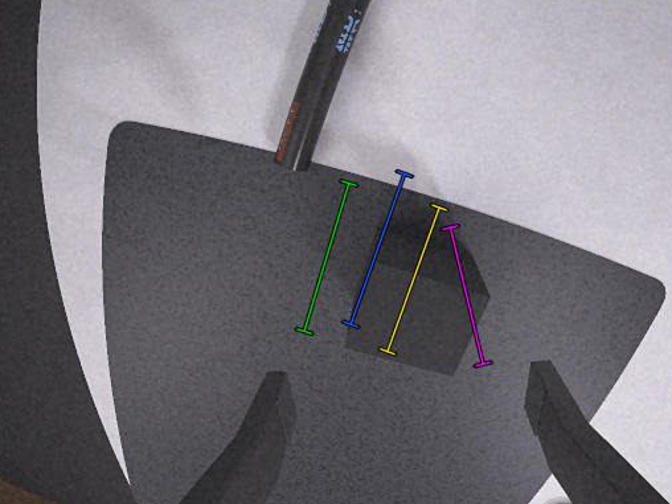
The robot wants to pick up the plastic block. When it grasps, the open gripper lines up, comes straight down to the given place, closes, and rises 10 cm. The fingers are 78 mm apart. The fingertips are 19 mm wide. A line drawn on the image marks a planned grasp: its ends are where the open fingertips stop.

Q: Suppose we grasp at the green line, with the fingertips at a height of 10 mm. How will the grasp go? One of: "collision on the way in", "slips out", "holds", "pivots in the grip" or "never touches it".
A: never touches it
